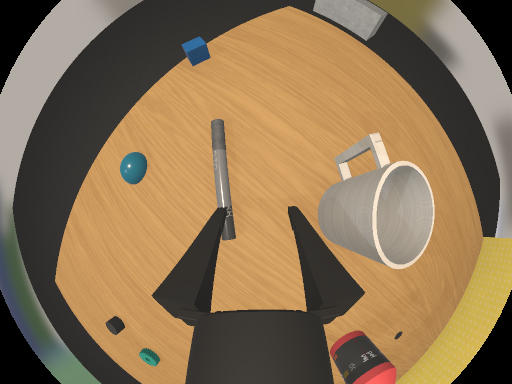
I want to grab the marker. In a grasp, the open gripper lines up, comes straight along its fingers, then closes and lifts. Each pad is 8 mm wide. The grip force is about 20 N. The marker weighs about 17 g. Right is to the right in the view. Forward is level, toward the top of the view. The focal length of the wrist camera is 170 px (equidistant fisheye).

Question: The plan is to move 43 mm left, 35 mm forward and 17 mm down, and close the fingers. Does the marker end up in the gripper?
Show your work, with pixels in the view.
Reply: Open fingertips: (194, 178) and (246, 177)
Their height above the table: 7 mm
Way in: clear.
The fingers overlap it by 14 mm from their tips.
Width at the pads: 16 mm
Once gripped, the pads press on it about 5° from head-on.
Weight: about 17 g
Center of mass: (221, 176)
The pads can hold that.
Answer: Yes.

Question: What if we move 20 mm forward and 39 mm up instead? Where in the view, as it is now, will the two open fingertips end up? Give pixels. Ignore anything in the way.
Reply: (218, 185) and (296, 184)
